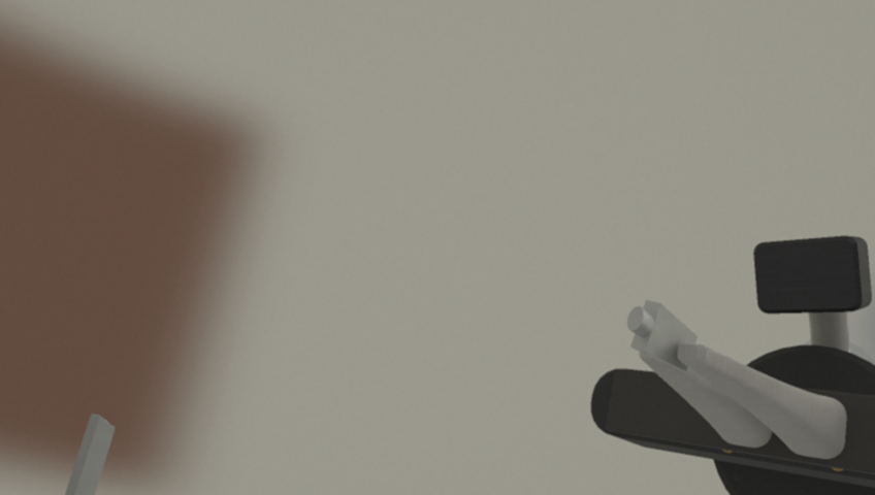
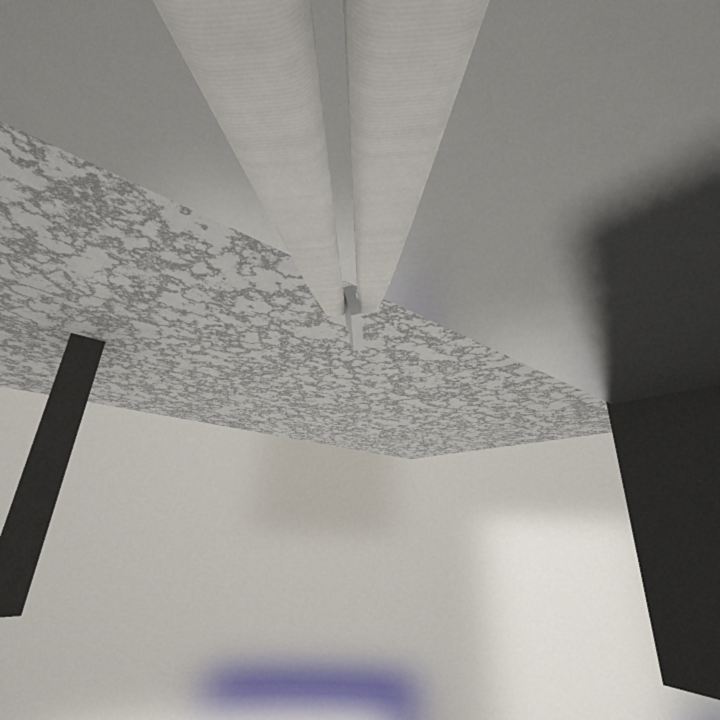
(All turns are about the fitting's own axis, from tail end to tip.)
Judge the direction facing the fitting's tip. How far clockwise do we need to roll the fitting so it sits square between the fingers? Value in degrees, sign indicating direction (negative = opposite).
-10.3

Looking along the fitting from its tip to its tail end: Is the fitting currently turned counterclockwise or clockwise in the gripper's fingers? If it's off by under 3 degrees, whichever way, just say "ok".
Clockwise

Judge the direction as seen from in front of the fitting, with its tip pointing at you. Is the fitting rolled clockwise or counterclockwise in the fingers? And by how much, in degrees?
Clockwise, 10.3 degrees
